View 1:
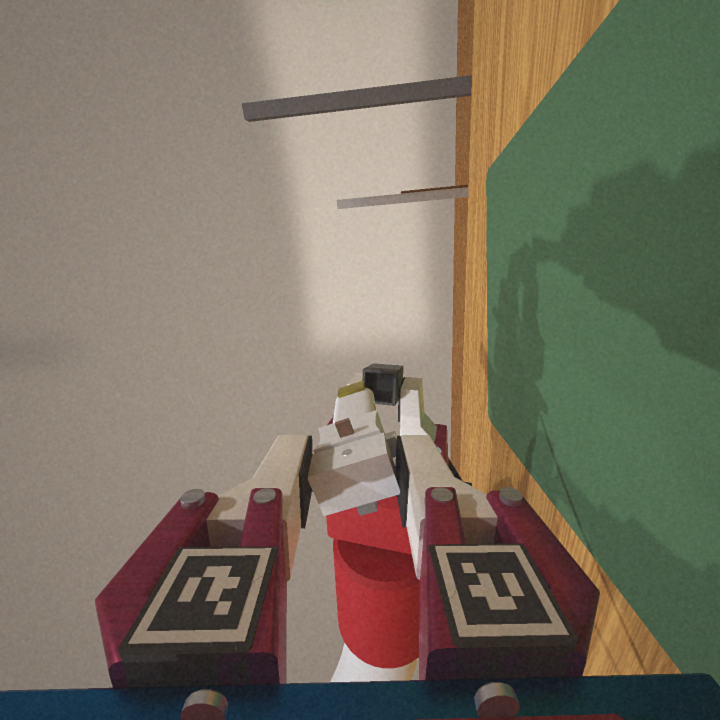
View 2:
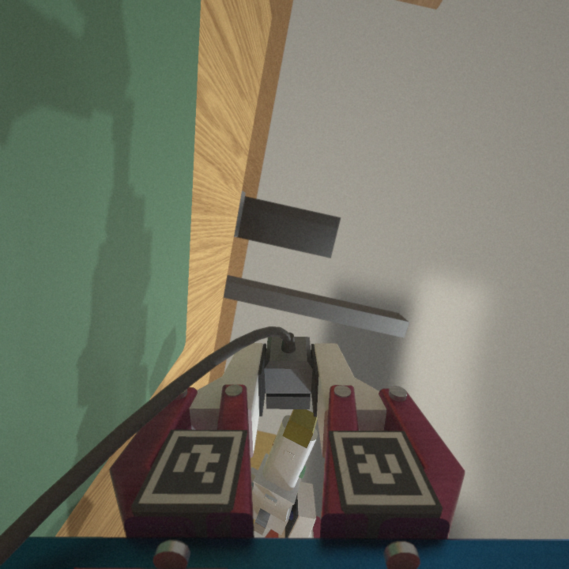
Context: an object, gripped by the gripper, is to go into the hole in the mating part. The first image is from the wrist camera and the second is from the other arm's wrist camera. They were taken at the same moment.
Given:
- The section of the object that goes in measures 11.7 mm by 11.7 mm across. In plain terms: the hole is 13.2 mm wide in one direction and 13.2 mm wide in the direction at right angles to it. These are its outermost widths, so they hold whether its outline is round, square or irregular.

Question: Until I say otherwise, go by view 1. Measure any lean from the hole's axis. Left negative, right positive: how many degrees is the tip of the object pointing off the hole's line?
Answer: -16.4°

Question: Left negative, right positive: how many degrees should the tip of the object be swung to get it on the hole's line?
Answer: 16.4°

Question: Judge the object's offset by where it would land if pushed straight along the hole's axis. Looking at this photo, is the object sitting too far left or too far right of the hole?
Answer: It's sitting too far left.

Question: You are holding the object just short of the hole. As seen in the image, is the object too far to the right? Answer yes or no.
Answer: No

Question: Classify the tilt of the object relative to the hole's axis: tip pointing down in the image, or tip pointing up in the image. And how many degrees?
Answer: Up, 10.2°

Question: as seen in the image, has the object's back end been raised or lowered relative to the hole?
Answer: it's been lowered.

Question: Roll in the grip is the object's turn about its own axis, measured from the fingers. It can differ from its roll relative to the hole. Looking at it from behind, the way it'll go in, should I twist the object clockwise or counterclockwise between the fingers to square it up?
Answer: clockwise

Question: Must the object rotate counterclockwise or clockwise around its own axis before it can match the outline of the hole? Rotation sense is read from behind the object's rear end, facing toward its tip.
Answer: Clockwise

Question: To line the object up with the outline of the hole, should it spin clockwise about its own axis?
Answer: Yes

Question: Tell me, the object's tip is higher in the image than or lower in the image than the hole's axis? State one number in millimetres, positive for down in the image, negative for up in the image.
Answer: 0.5
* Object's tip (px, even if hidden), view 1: (355, 394)
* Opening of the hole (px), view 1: (378, 387)
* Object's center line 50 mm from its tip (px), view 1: (354, 456)
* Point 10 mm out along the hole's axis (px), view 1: (373, 391)
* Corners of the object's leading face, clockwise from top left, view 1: (340, 387), (362, 381), (369, 401), (347, 408)
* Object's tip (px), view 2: (304, 417)
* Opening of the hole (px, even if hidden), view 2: (288, 391)
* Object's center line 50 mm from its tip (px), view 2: (273, 490)
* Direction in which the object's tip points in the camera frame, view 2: [0.30, -0.90, -0.32]
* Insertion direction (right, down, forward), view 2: [0.01, -0.87, -0.49]
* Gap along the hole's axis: 16.2 mm
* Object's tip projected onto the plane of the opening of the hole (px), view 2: (305, 392)
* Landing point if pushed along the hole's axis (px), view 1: (364, 387)

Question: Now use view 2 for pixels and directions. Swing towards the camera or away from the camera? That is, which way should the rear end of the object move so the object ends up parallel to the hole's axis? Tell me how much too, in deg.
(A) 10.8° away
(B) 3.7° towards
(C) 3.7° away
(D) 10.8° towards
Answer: A

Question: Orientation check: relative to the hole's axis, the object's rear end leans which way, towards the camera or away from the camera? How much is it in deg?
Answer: Towards, 10.8°
